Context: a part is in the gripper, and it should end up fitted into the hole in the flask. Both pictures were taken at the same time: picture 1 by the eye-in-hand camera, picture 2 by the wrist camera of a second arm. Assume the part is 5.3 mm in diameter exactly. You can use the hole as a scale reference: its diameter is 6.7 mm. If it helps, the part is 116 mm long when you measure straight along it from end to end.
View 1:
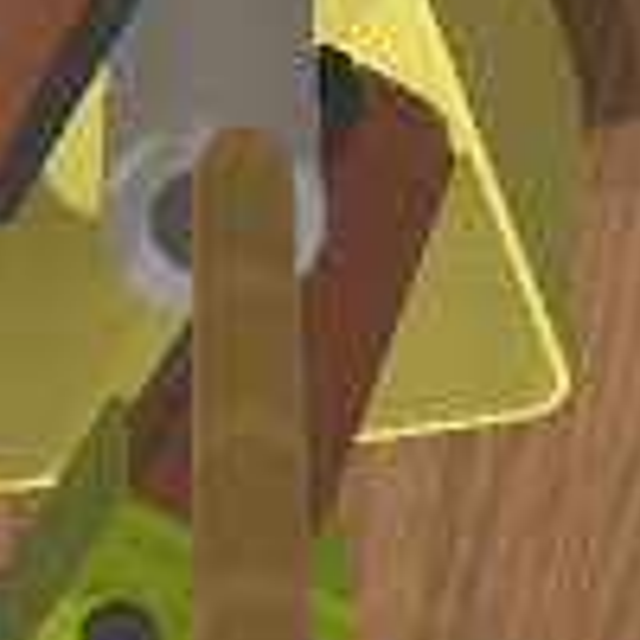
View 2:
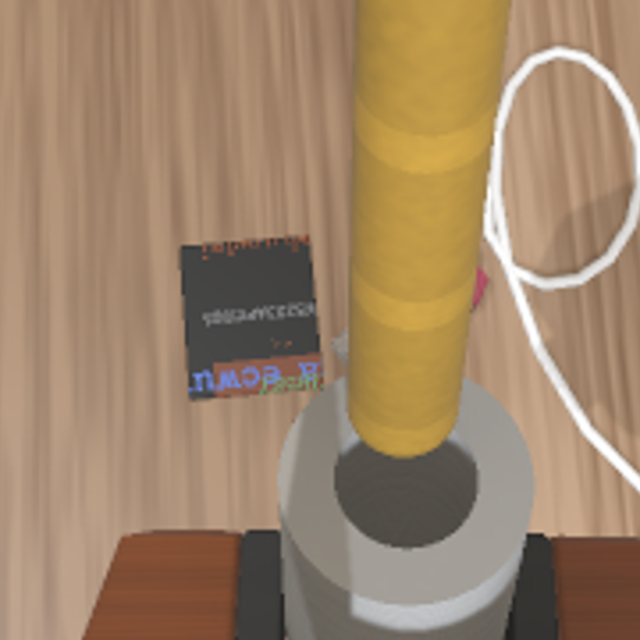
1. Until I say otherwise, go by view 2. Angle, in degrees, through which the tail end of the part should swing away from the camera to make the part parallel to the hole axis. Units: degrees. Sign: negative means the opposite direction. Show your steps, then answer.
Tip at x=402, y=404
20 mm back along its center line: x=420, y=168
If it were straight, that would be at x=420, y=167
The difference has a component of 1.4 px towards the camera
At about 21.87 px/mm, that's 1.4 / 21.87 = 0.1 mm
Its tail end leans asin(0.1 / 20) = 0° that way
So: 0
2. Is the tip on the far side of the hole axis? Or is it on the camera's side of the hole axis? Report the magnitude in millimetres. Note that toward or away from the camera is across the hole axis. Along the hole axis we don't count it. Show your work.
View 2: tip at x=402, y=404, hole at x=406, y=478
View 1: tip at x=243, y=173, hole at x=212, y=221
Let g be the gap along the axis, d the offset away from view 2's camera, and s the offset to the right in view 2
s ≈ -0.4 mm
In view 2 it looks 3.3 mm out along the axis: 0.41 g + 0.91 d + 0.01 s = 3.3
In view 1 it looks -2.4 mm out along the axis: 0.54 g - 0.69 d + 0.49 s = -2.4
Solving: g = 0.4 mm, d = 3.5 mm
So: 3.5 mm to the far side
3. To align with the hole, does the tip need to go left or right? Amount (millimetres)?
0.4 mm right
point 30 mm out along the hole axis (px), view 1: x=216, y=582
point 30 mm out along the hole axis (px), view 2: x=438, y=94
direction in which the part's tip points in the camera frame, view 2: [-0.01, 0.63, 0.78]
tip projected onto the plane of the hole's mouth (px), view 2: x=402, y=408
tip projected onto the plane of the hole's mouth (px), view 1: x=243, y=169
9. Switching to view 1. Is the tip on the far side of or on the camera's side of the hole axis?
camera's side
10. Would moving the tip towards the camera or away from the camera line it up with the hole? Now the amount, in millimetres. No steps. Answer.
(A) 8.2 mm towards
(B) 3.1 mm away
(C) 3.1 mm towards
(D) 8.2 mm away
B
